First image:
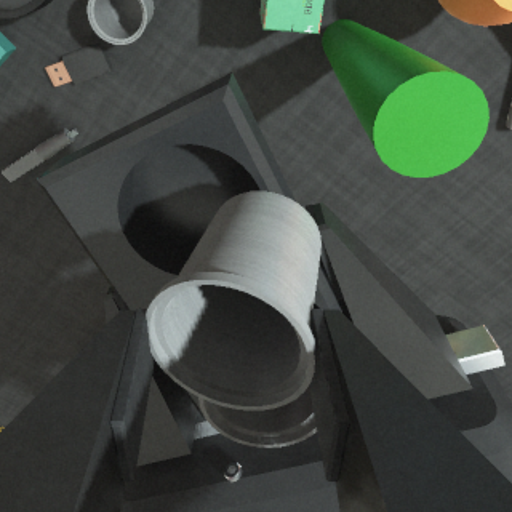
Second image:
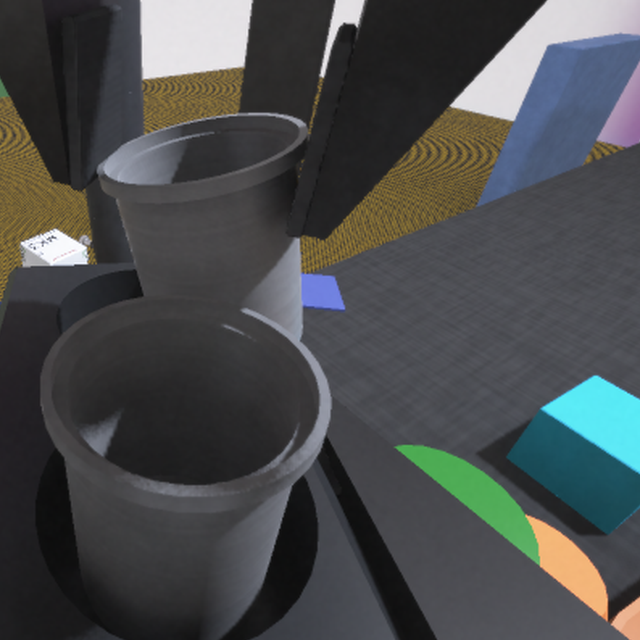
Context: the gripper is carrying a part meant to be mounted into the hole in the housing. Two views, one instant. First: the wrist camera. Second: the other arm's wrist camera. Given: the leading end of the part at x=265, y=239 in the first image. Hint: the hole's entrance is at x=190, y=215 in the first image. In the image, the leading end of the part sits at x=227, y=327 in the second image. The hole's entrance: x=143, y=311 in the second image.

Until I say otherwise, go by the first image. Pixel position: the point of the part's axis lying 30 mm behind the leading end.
x=229, y=339
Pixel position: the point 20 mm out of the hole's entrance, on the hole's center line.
x=176, y=262
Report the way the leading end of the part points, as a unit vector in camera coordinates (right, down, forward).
[0.27, -0.47, 0.84]
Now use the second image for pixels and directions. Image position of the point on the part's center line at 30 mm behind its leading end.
x=200, y=161
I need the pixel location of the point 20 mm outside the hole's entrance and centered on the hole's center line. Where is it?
x=145, y=216
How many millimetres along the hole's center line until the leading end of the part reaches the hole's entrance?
3 mm
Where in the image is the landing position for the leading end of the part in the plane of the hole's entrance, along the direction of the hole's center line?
x=225, y=343
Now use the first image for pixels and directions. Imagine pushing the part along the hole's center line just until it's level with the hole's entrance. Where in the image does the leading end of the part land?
x=264, y=232
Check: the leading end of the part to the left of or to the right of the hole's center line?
right
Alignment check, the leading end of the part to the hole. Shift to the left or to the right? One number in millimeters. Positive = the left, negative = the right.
17
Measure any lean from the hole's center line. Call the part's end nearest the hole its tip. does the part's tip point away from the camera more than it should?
no
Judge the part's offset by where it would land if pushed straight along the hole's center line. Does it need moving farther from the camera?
No.
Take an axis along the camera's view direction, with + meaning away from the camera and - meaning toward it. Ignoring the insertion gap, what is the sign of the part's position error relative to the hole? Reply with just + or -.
+
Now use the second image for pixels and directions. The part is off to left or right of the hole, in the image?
Right
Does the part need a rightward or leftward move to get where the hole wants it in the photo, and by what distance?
Leftward, 15 mm
